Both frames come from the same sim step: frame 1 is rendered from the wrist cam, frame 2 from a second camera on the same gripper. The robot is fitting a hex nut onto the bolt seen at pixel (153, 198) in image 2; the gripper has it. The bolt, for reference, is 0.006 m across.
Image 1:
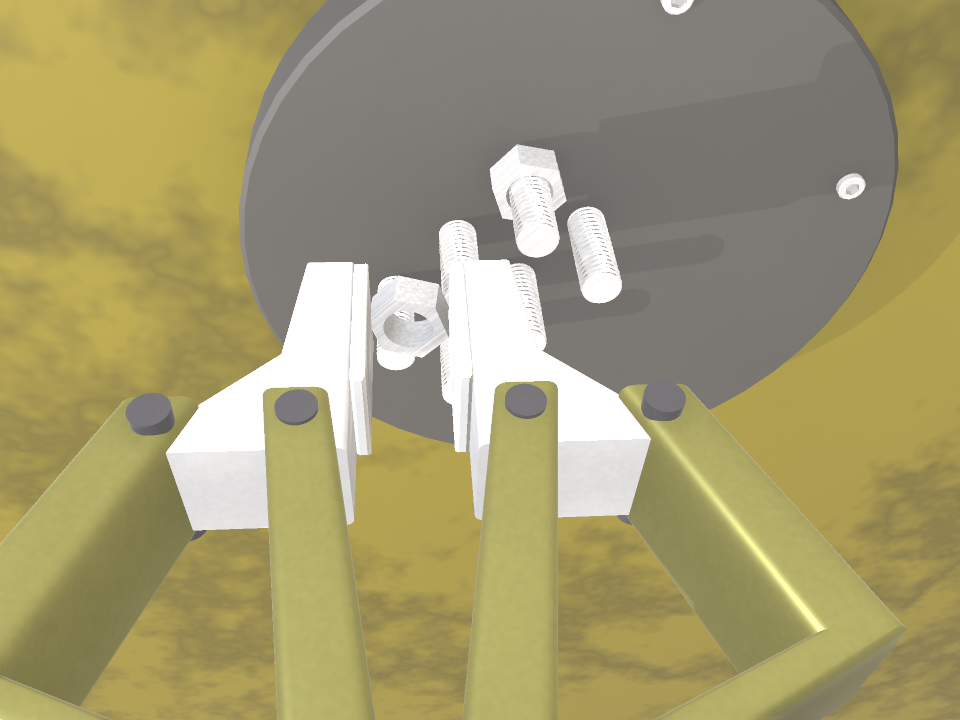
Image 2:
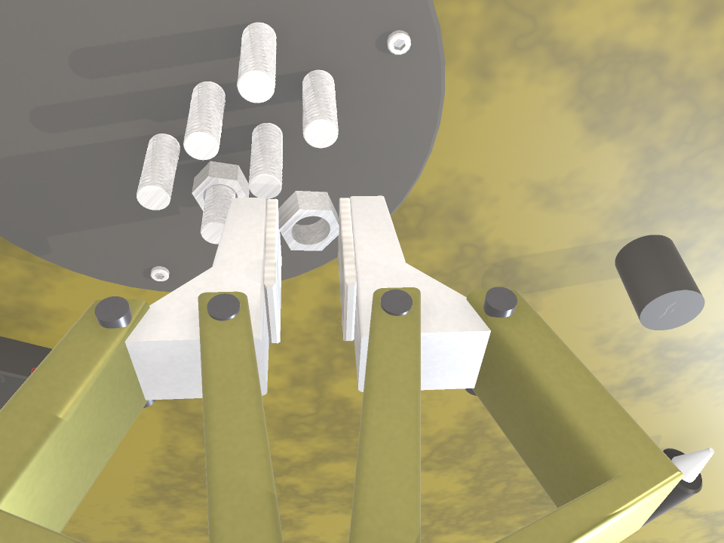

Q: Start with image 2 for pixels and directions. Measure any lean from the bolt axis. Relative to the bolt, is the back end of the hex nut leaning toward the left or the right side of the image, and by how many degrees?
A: Toward the right side, 7 degrees
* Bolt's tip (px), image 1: (602, 289)
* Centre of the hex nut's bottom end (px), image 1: (412, 303)
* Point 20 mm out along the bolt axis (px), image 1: (627, 395)
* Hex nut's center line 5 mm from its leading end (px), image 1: (408, 329)
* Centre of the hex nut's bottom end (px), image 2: (306, 211)
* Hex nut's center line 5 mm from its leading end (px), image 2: (310, 230)
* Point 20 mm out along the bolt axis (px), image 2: (135, 282)
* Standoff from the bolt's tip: 3 mm
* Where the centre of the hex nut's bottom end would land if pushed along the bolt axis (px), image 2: (306, 199)
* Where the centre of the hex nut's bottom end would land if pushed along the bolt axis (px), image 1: (412, 288)
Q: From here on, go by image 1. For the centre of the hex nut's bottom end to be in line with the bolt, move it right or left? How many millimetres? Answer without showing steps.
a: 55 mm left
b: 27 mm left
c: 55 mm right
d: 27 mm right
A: d
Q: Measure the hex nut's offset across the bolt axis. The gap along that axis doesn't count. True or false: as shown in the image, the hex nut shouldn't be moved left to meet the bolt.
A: True
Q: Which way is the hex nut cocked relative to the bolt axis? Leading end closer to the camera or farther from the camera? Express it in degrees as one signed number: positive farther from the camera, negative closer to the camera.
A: 2
